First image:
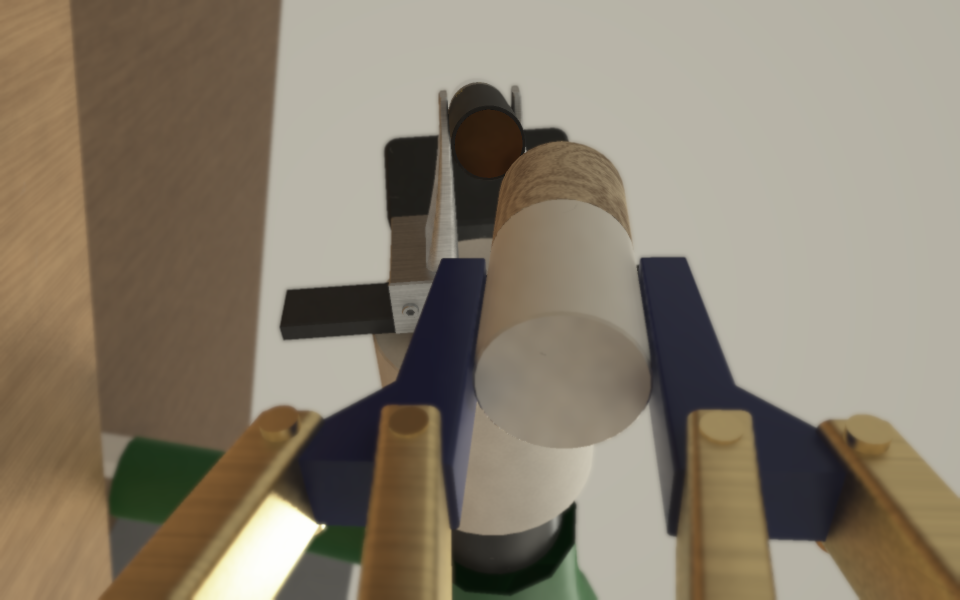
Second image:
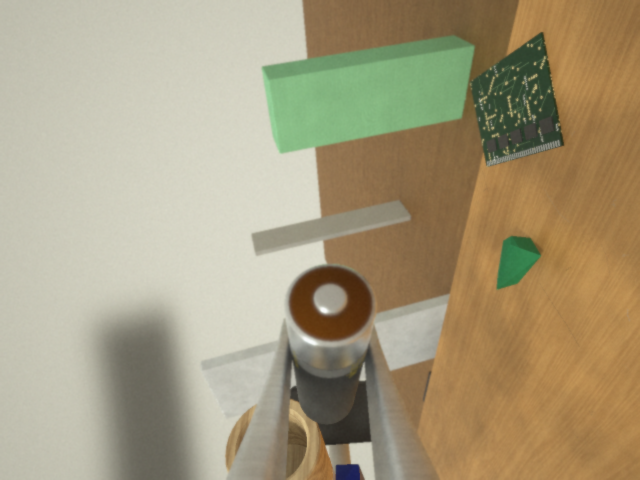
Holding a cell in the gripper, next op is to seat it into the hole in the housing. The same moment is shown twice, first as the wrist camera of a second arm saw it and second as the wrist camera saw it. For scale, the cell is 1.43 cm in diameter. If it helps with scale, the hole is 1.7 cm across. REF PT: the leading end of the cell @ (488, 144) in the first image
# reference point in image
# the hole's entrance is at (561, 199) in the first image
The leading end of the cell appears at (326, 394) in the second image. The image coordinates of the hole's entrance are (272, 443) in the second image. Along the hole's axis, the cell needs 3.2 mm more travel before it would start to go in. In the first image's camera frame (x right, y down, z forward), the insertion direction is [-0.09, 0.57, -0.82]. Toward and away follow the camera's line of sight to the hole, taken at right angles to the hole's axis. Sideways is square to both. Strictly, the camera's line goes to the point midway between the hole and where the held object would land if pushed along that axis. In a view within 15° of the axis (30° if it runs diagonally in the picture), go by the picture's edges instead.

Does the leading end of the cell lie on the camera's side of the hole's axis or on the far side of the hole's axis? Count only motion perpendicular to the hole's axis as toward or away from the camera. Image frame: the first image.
Camera's side
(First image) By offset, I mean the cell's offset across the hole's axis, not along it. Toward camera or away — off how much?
8.5 mm toward the camera.
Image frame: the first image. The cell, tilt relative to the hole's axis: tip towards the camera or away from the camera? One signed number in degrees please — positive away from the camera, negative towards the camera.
-13
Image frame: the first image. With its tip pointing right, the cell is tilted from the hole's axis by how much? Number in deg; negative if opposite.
7
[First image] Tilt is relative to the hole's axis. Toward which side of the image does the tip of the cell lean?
Right
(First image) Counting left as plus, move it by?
-14.8 mm
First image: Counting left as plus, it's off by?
14.8 mm
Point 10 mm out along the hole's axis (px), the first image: (561, 176)
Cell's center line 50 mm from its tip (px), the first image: (476, 107)
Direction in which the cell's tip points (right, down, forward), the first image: [0.05, 0.38, -0.92]
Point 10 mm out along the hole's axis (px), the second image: (262, 425)
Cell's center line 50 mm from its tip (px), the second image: (330, 301)
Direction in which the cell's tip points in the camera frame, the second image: [0.00, 0.60, 0.80]
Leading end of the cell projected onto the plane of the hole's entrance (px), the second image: (328, 400)
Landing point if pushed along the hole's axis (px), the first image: (487, 151)
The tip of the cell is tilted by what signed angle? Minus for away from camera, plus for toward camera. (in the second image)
-14°
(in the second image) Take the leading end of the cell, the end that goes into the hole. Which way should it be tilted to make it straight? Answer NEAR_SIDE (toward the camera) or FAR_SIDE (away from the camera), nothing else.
NEAR_SIDE
